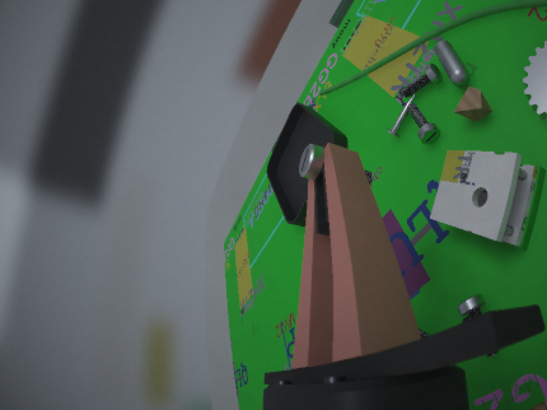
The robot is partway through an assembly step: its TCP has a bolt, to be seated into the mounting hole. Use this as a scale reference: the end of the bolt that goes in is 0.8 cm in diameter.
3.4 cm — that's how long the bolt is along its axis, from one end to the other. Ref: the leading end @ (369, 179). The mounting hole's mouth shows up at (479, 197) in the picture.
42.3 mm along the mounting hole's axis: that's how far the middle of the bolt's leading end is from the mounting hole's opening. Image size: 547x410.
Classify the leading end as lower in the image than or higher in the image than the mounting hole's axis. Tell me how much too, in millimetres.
9.2 mm lower
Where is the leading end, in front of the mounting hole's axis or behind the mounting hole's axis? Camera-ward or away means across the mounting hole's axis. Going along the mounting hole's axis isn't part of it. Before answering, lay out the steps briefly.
Leading end at (369, 179), mounting hole at (479, 197)
Gap along the axis ≈ 42.3 mm
Pushed straight in, it lands at (430, 198)
Its miss has a component of 46.5 px away from the viewer
Scale that way ≈ 1.38 px/mm
Offset = 46.5 / 1.38 = 33.7 mm
Final answer: behind
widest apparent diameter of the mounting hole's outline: 20 px
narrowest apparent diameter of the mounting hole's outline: 15 px
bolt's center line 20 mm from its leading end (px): (332, 168)
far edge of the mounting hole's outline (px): (472, 195)
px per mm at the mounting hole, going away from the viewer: 1.6
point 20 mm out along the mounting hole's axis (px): (454, 187)
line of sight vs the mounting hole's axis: 37°
